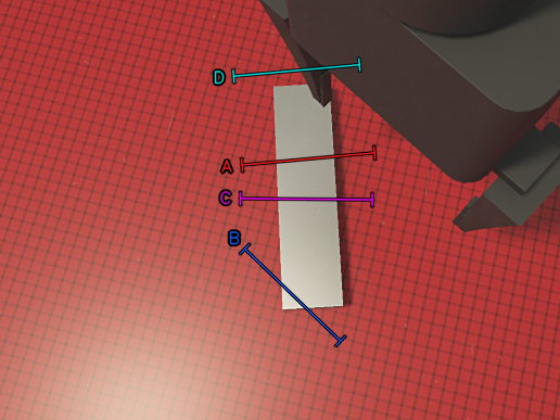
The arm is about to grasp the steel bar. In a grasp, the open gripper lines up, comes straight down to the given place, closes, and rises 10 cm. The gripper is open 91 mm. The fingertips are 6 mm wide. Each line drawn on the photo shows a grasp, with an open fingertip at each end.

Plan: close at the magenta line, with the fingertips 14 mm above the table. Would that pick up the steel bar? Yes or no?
Yes
